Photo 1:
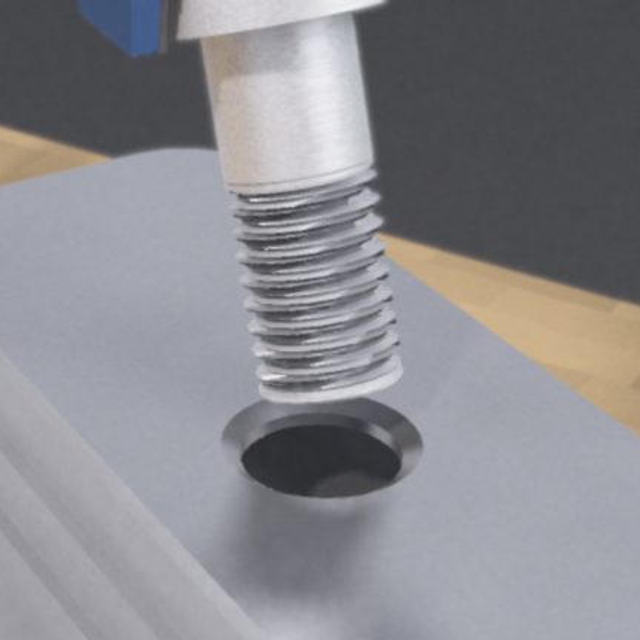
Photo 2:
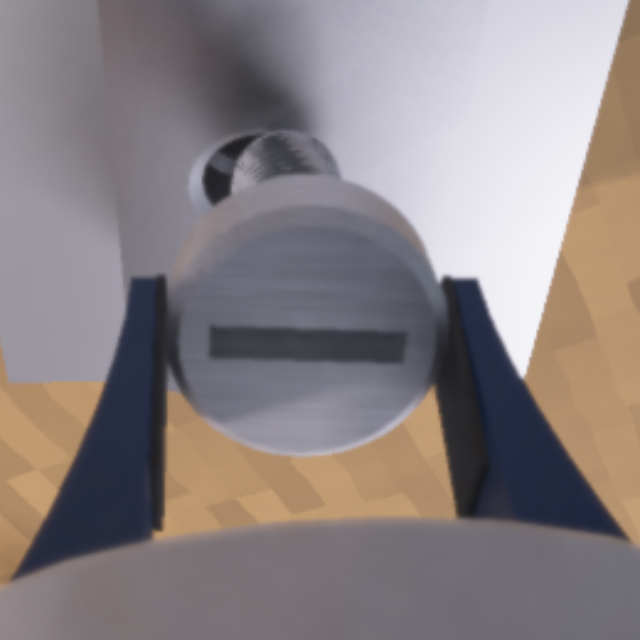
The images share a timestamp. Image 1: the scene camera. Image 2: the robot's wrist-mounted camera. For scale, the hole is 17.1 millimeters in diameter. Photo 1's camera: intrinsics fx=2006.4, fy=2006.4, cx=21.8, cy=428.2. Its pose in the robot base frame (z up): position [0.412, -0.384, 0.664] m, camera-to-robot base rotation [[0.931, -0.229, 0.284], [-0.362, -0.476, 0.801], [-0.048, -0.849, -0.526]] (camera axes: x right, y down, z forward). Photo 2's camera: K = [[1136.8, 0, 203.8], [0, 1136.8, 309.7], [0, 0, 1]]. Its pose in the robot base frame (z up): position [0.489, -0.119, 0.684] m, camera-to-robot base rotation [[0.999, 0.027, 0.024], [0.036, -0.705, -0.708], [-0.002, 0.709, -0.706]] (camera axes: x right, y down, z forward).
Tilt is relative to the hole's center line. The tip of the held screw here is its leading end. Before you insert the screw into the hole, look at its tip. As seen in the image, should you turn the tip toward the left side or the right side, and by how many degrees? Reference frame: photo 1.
The left side, 10 degrees
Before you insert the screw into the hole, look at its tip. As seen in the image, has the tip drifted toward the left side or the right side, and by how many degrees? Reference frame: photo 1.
The right side, 10 degrees
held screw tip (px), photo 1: (331, 384)
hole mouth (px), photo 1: (321, 442)
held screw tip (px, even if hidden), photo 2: (285, 180)
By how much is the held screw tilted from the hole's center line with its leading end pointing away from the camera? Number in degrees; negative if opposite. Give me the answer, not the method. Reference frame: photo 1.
-15
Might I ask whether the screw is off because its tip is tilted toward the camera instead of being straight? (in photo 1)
Yes
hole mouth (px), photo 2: (258, 186)
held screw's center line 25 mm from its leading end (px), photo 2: (294, 249)
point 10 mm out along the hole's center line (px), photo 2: (261, 230)
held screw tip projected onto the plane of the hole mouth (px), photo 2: (284, 163)
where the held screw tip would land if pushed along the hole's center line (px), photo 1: (330, 415)
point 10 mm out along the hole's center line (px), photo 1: (324, 360)
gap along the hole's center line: 3.9 mm
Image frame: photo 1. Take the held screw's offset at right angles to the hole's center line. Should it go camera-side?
Yes.
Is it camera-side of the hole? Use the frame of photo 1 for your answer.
No.
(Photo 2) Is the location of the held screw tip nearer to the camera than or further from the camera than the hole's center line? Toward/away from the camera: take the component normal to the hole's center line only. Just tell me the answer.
nearer
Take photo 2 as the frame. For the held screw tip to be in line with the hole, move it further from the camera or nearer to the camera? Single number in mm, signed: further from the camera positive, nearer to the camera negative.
+4.0
